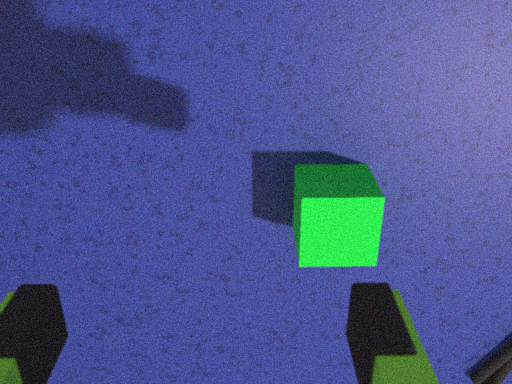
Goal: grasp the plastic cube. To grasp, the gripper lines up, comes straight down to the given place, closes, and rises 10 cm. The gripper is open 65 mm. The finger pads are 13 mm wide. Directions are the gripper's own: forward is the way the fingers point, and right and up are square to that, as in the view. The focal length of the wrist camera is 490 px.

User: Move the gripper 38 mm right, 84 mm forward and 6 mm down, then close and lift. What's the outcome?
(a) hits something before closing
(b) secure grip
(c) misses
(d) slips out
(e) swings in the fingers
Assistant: b
